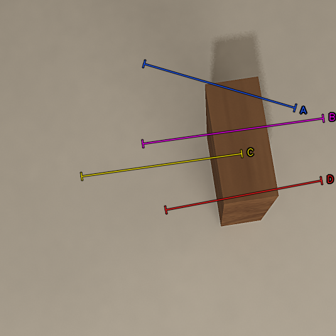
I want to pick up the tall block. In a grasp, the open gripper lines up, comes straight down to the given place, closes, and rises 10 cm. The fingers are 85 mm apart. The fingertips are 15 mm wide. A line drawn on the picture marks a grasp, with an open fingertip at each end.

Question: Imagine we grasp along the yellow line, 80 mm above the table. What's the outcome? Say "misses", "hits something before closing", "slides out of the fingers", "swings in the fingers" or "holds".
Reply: hits something before closing
